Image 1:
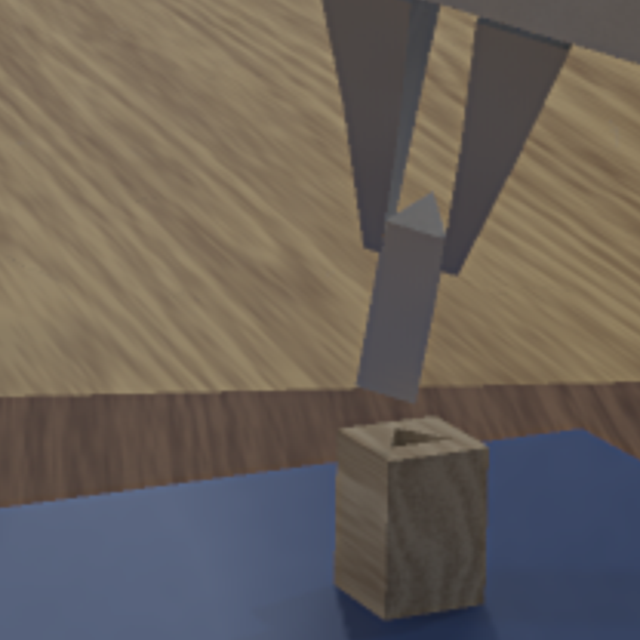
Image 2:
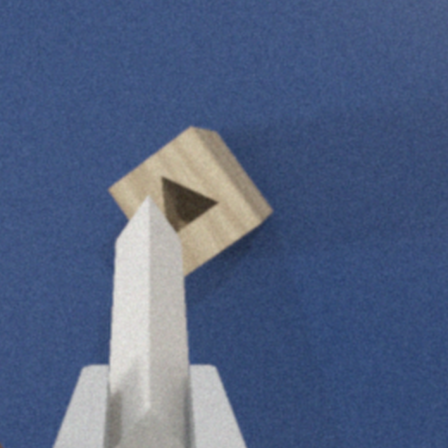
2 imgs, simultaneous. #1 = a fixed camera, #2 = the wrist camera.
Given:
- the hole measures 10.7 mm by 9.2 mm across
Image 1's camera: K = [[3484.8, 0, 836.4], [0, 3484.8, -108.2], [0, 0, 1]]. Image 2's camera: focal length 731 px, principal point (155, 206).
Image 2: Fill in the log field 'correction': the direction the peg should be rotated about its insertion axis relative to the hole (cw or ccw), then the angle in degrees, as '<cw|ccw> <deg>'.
ccw 40

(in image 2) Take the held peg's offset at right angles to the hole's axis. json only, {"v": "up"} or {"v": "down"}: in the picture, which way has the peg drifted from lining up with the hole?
{"v": "down"}

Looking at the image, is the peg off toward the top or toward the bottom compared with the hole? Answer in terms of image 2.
It's off toward the bottom of the image.

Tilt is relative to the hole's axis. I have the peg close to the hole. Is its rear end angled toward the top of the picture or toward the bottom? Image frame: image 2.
Bottom

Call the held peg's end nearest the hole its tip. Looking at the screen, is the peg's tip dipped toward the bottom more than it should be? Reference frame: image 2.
No

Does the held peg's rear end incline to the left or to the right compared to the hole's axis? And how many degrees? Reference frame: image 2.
Right, 12 degrees

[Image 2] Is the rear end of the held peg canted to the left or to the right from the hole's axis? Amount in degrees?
Right, 12 degrees

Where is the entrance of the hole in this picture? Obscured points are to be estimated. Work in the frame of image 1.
(412, 438)

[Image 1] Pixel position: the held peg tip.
(390, 381)

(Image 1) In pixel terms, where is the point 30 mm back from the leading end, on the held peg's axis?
(414, 254)

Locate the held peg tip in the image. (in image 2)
(148, 225)

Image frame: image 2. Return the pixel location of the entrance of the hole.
(182, 205)

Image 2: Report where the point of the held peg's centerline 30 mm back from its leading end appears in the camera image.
(149, 381)

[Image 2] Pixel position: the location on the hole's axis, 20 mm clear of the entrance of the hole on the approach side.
(153, 215)

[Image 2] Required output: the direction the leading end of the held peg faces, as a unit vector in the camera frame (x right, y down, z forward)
[-0.01, -0.59, 0.81]

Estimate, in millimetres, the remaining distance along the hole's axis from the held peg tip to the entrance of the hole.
10 mm

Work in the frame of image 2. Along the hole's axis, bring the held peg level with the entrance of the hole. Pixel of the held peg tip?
(163, 220)

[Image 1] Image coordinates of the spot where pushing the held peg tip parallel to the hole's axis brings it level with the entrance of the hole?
(389, 441)
